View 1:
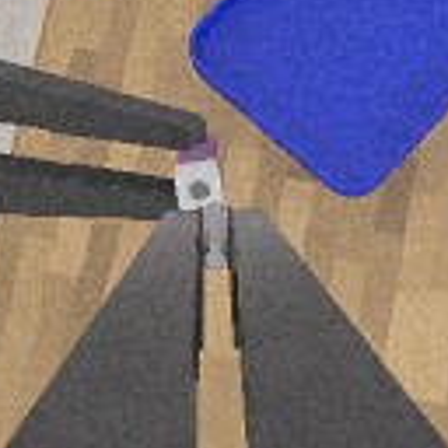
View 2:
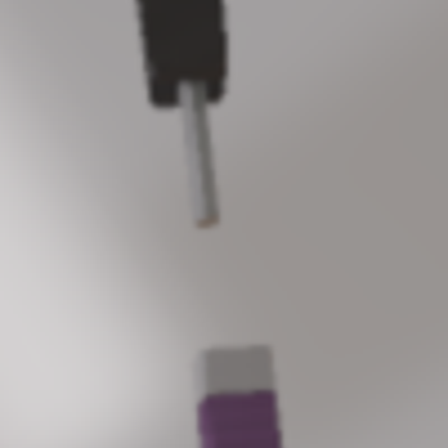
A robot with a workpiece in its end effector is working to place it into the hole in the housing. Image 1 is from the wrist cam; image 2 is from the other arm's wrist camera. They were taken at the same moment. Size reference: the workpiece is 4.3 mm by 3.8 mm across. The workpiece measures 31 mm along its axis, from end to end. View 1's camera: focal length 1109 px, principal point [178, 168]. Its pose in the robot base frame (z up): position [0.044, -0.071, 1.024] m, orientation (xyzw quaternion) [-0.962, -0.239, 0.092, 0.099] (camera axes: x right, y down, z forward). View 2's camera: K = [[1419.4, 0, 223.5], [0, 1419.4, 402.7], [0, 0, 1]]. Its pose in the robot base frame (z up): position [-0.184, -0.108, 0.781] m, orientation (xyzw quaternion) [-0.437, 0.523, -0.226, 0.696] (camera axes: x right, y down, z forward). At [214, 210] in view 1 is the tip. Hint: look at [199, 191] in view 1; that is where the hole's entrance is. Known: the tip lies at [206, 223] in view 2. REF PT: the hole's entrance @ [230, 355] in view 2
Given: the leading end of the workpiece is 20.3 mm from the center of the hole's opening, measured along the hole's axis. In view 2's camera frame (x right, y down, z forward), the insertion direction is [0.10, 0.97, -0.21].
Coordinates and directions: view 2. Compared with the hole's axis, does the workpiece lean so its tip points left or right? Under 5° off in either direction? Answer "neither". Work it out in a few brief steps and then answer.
Tip at [206, 223]
20 mm back along its center line: [192, 93]
If it were straight, that would be at [192, 93]
The difference has a component of 0.0 px left
At about 6.87 px/mm, that's 0.0 / 6.87 = 0.0 mm
Its rear end leans asin(0.0 / 20) = 0° that way
Answer: neither
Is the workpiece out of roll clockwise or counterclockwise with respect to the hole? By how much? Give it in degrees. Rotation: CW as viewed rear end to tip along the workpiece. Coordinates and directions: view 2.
Unclear from this view: probably between 1° clockwise and 38° counterclockwise. A closer look or another angle would help.
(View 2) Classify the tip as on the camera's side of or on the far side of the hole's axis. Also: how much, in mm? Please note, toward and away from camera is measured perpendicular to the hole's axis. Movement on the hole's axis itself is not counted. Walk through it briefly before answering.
View 2: tip at [206, 223], hole at [230, 355]
View 1: tip at [214, 210], hole at [199, 191]
Let g be the gap along the axis, d the offset away from view 2's camera, and s the offset to the right in view 2
s ≈ -1.3 mm
In view 2 it looks 19.0 mm out along the axis: 0.97 g - 0.24 d = 19.0
In view 1 it looks 3.0 mm across the axis (right is positive): 1.0 d = 3.0
Solving: g = 20.3 mm, d = 3.0 mm
Answer: 3.0 mm to the far side
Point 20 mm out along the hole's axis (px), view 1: [198, 216]
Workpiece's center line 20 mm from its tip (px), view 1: [215, 240]
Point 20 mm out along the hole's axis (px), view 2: [215, 217]
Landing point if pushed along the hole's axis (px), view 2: [221, 361]
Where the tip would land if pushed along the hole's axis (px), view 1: [213, 185]
